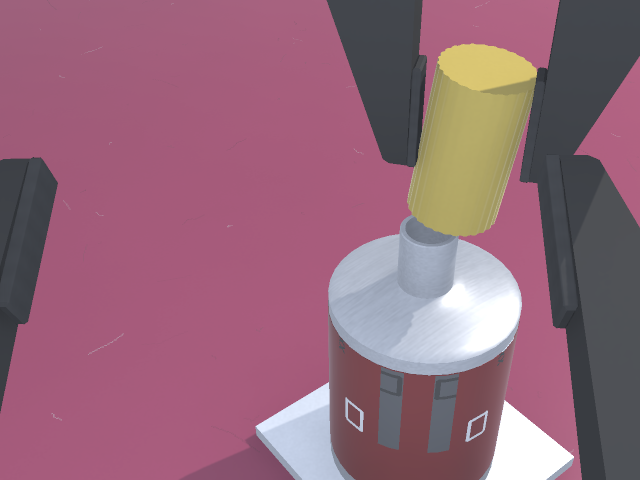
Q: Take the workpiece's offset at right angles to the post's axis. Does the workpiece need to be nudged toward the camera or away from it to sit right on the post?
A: Toward it
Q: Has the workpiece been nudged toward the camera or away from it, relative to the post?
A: Away from it
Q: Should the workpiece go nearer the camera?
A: Yes
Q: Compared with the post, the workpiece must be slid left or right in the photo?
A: Left
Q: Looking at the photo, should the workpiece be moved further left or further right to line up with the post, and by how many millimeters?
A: Further left, 4 mm
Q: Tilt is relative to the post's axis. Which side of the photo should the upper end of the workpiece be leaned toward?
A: The left.
